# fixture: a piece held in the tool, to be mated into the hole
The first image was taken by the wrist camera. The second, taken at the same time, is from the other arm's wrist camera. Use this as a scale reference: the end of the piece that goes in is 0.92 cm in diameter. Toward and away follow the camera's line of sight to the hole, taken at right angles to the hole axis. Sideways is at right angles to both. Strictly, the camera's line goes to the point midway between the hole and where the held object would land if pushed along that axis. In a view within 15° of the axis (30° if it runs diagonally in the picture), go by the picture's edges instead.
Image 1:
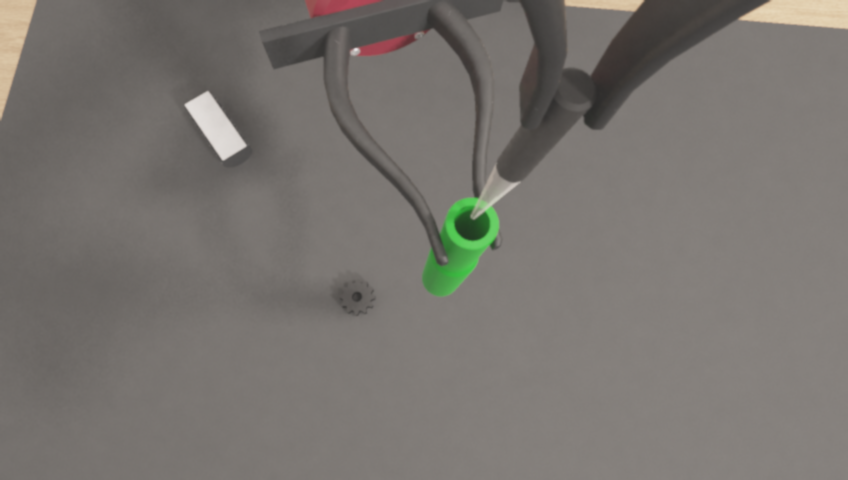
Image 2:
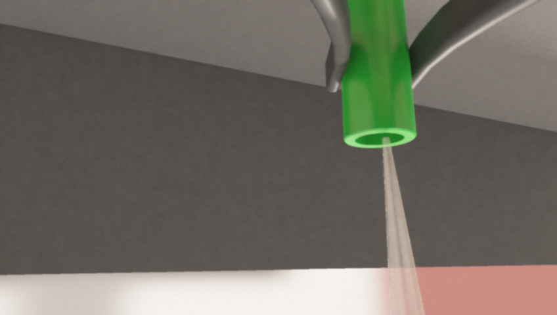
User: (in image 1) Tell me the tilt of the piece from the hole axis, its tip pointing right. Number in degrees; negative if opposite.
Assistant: -3.0

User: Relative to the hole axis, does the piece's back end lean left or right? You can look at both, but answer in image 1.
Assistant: Right

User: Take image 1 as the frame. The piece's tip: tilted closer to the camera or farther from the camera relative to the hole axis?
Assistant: Closer

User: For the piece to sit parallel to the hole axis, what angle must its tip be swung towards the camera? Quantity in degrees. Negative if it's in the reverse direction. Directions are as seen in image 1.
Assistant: -1.8

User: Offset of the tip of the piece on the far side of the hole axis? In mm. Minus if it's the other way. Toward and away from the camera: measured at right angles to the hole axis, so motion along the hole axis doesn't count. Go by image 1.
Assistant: 2

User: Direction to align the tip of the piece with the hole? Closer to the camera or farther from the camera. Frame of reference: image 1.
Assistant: Closer
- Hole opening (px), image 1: [472, 223]
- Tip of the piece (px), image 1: [473, 216]
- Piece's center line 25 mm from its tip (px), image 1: [488, 197]
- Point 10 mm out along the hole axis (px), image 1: [476, 216]
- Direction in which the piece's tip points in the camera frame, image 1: [-0.12, 0.22, 0.97]
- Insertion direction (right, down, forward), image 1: [-0.05, 0.22, 0.97]
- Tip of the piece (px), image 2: [385, 138]
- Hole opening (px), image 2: [379, 139]
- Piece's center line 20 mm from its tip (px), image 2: [394, 208]
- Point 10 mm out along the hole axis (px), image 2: [381, 173]
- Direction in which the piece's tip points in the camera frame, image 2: [-0.06, -0.98, 0.20]
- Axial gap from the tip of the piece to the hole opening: 0 mm
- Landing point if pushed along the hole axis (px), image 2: [385, 137]
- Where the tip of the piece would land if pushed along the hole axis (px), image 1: [473, 216]

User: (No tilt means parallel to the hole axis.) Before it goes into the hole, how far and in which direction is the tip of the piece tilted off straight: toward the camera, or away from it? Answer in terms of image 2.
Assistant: 2.0° toward the camera

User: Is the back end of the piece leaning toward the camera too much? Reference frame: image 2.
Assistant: No
